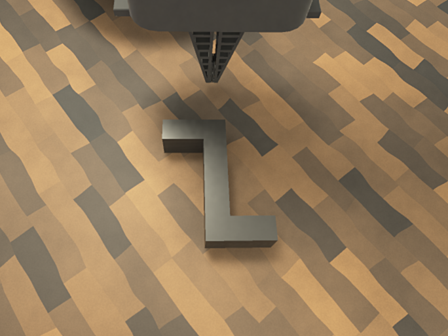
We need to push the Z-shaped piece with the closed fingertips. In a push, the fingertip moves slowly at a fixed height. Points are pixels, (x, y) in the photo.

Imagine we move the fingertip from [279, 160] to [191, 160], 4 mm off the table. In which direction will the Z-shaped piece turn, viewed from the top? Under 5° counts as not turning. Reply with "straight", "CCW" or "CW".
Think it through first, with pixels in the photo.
In the photo, it goes mostly left.
The center of mass is at [215, 181]. Projected to the push's height, it's at [214, 185].
The push's line passes above the center of mass.
Pushing left, above the center of mass, turns it counterclockwise.
Answer: CCW
